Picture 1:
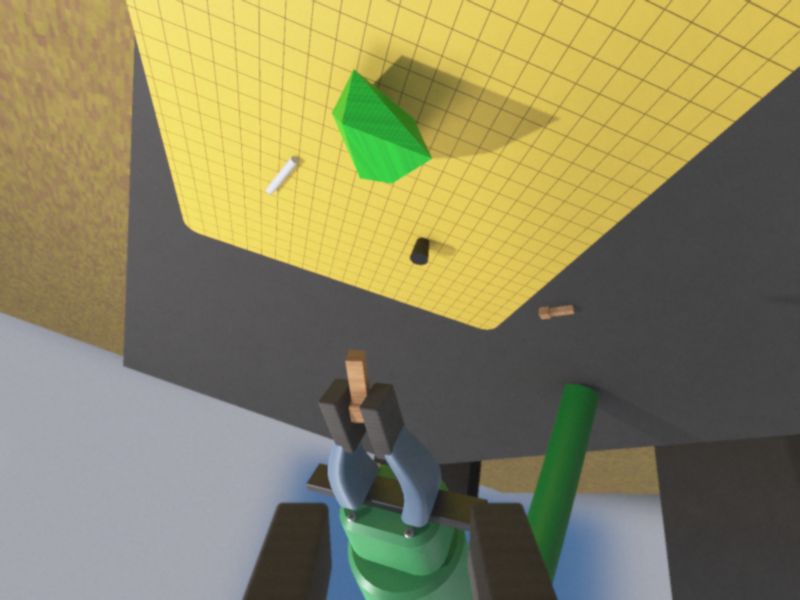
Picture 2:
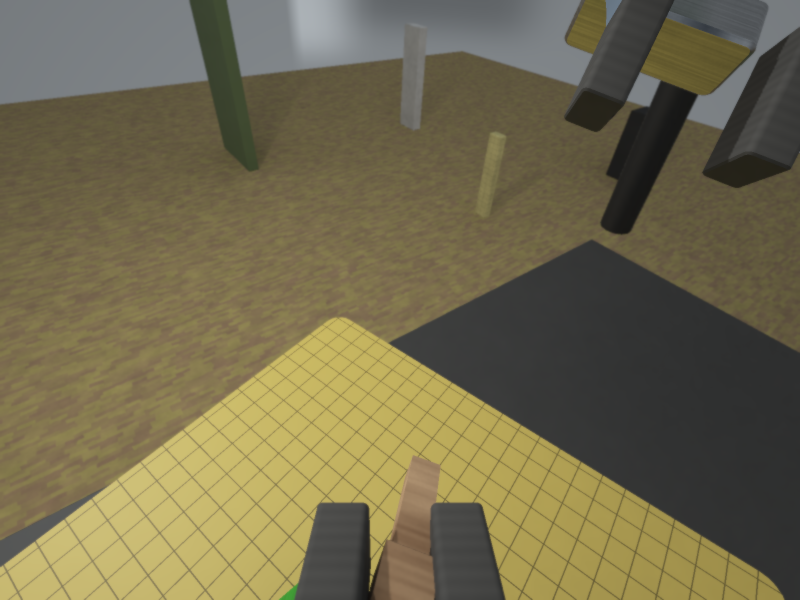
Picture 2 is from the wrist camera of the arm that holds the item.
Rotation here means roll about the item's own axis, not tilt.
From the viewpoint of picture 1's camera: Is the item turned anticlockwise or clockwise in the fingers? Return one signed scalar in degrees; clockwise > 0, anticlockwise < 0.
-15.8

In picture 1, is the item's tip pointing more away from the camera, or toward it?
Toward

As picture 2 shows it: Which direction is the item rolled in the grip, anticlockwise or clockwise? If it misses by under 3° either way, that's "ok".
Clockwise
